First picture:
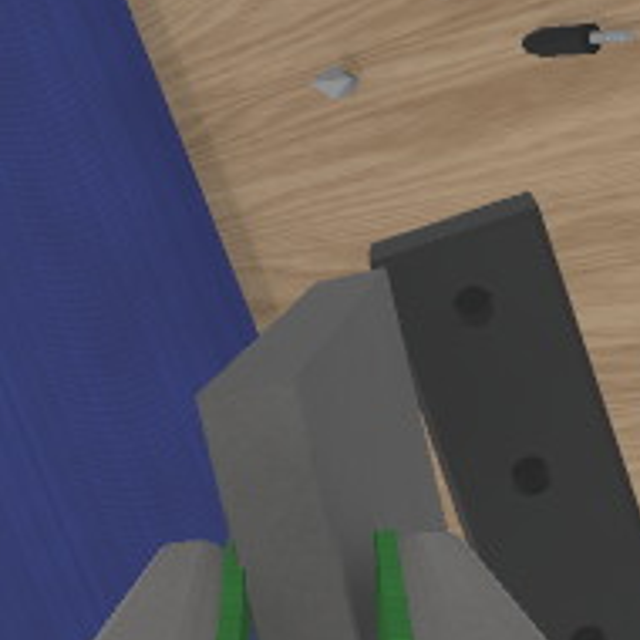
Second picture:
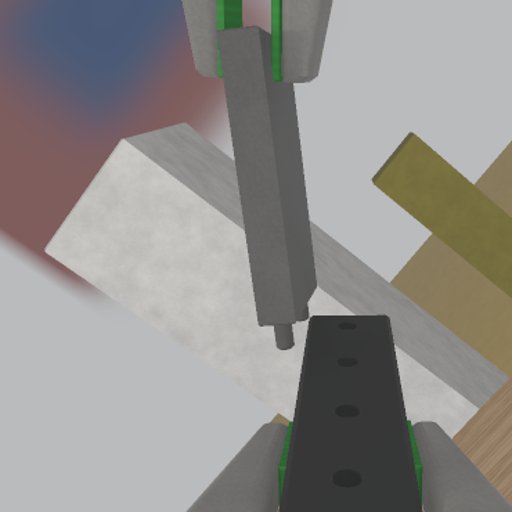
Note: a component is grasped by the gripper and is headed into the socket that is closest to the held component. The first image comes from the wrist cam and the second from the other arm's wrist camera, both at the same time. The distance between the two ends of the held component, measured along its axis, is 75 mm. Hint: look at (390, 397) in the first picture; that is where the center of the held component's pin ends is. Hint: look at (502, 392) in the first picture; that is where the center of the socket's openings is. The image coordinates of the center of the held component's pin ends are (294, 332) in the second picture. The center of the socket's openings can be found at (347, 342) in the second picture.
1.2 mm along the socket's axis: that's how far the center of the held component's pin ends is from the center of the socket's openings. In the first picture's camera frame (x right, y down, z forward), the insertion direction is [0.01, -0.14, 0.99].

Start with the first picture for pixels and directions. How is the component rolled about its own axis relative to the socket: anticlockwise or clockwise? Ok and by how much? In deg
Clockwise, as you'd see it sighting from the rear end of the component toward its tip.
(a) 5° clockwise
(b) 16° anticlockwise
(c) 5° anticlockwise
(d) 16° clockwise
a
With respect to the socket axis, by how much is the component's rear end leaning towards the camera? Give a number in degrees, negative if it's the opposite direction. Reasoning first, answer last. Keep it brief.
Tip at (390, 397)
50 mm back along its center line: (335, 503)
If it were straight, that would be at (390, 523)
The difference has a component of 25.6 px nearer to the camera
At about 9.32 px/mm, that's 25.6 / 9.32 = 2.7 mm
Its rear end leans asin(2.7 / 50) = 3° that way, so its tip points further from the camera
Final answer: 3
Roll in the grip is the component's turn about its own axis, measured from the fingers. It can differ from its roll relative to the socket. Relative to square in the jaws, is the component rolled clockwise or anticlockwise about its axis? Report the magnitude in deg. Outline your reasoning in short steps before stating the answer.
Across its tip, its midline runs from (374, 400) to (406, 393)
Square in the fingers, that would run from (373, 397) to (406, 397)
So it's rolled about 12° anticlockwise
Final answer: anticlockwise, 12°
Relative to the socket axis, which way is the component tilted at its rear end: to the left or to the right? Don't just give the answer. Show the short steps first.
Tip at (390, 397)
50 mm back along its center line: (335, 503)
If it were straight, that would be at (390, 523)
The difference has a component of 52.1 px to the left
At about 9.66 px/mm, that's 52.1 / 9.66 = 5.4 mm
Its rear end leans asin(5.4 / 50) = 6° that way, so its tip points to the right
Final answer: left
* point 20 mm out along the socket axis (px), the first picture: (514, 434)
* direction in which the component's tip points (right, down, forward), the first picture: [0.13, -0.10, 0.99]
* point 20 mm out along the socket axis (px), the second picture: (347, 270)
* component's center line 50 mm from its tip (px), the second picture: (270, 144)
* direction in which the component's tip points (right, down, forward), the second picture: [0.10, 0.96, 0.26]
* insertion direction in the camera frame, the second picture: [0.00, 0.94, 0.33]
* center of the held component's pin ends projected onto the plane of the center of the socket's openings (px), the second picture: (294, 336)
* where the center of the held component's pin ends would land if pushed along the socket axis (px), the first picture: (390, 394)
